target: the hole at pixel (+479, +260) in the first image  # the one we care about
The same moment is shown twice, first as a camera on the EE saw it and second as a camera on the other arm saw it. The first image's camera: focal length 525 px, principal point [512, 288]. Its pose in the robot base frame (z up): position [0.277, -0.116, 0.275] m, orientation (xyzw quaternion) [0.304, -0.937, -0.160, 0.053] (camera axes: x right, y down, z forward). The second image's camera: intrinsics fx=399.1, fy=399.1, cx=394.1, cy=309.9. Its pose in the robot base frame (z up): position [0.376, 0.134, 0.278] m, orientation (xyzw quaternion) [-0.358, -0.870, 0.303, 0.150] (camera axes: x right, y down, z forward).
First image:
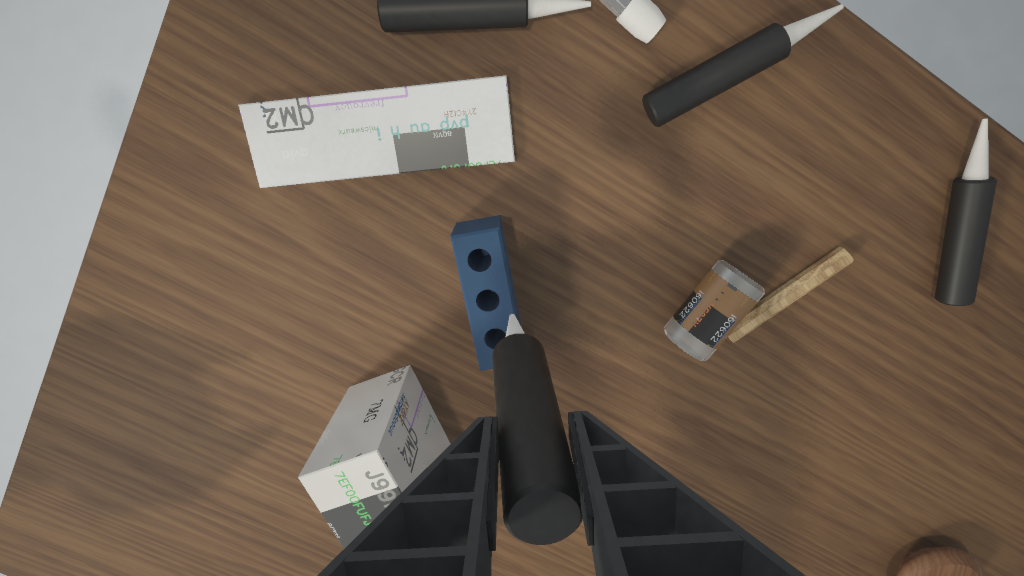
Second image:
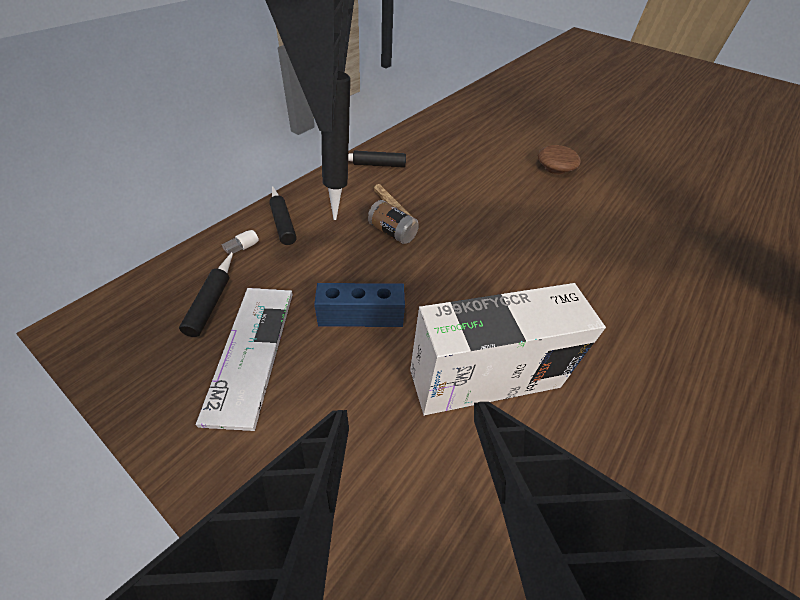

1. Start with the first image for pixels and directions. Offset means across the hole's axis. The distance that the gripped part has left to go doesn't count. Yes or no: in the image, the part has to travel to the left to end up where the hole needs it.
Yes
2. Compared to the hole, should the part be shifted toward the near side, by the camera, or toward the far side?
Toward the near side, 1.2 mm.
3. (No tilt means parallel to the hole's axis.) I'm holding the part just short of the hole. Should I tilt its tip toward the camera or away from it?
Away from the camera.
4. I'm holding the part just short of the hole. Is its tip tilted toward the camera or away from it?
Toward the camera.
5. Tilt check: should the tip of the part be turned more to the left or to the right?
right
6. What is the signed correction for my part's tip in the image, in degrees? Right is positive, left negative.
4.2°
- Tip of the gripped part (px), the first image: [512, 316]
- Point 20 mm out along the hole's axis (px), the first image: [476, 273]
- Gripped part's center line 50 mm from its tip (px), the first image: [524, 393]
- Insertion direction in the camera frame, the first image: [0.00, -0.33, 0.94]
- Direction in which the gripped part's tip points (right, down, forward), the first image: [-0.07, -0.39, 0.92]
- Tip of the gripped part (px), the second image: [334, 219]
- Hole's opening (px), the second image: [332, 293]
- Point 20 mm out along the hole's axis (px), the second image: [330, 276]
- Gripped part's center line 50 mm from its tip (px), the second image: [335, 152]
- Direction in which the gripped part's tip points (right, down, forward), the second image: [-0.11, 0.67, 0.73]
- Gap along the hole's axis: 63.9 mm
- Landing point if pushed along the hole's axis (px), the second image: [340, 280]
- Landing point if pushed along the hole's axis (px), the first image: [511, 265]
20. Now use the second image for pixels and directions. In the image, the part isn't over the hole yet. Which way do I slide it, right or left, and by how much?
Left, 7.4 mm
